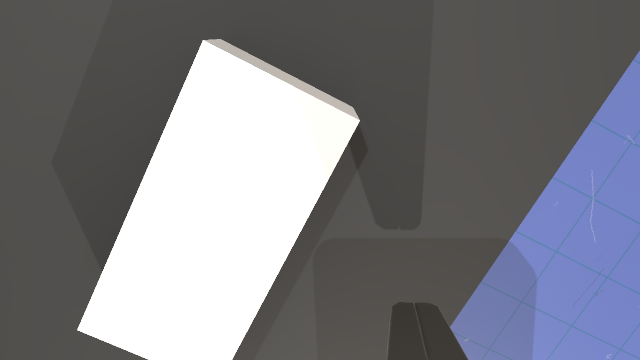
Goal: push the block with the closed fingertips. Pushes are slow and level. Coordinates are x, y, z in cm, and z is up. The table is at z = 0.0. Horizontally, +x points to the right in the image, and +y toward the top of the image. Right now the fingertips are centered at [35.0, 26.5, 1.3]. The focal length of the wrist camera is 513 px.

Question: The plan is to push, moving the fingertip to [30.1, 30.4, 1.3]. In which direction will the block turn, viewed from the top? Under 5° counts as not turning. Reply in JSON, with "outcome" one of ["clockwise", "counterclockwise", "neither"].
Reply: {"outcome": "counterclockwise"}
